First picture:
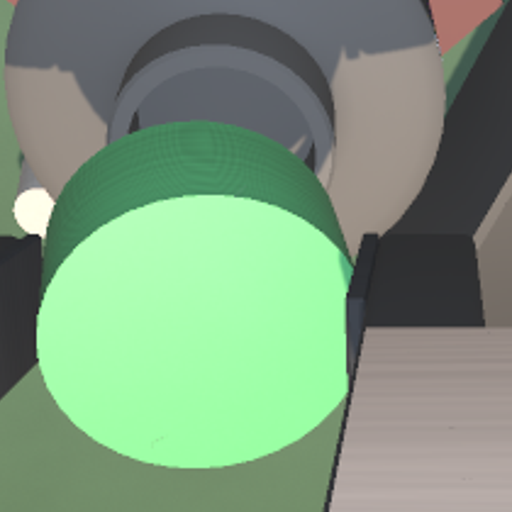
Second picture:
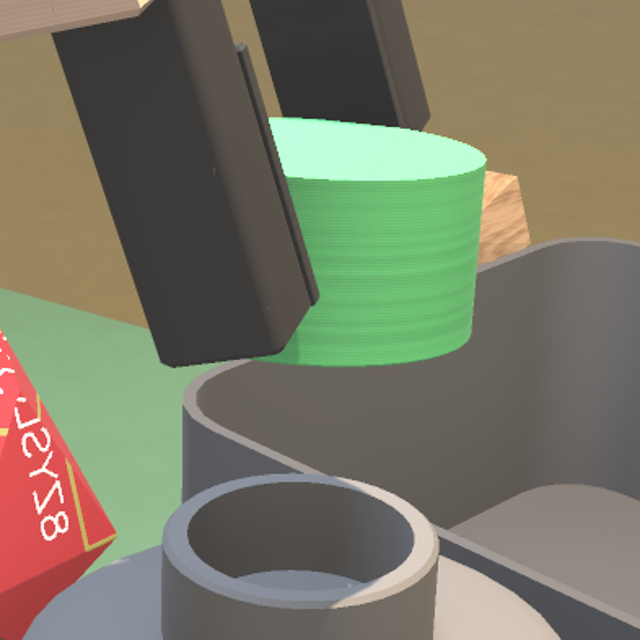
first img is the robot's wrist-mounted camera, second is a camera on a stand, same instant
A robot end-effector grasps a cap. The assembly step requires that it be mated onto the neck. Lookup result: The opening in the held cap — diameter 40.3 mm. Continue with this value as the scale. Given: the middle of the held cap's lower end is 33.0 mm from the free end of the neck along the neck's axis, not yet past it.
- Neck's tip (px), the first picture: (222, 155)
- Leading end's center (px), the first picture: (197, 255)
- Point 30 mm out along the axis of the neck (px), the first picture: (208, 242)
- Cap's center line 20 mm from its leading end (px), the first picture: (206, 326)
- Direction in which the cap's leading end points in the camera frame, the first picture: [-0.24, -0.53, 0.81]
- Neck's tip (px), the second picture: (300, 533)
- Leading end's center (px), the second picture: (309, 322)
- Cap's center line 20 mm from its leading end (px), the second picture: (318, 174)
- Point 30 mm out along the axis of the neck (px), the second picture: (308, 338)
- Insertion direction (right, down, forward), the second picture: [-0.04, 0.89, 0.46]
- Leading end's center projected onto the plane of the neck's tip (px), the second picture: (300, 539)
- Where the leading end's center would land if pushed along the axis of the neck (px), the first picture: (213, 157)

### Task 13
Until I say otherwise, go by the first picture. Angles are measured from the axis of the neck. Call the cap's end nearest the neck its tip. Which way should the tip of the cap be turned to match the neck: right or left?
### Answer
Right

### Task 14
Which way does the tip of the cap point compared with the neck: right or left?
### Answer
Left

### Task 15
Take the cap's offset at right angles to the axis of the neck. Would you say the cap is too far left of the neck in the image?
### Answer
Yes

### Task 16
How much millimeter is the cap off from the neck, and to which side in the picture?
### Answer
1.3 mm to the left

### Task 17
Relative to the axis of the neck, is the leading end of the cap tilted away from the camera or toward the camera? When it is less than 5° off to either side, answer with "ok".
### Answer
ok

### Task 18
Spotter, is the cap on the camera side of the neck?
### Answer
No

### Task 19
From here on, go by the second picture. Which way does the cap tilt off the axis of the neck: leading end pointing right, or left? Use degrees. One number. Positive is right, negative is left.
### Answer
-1.4
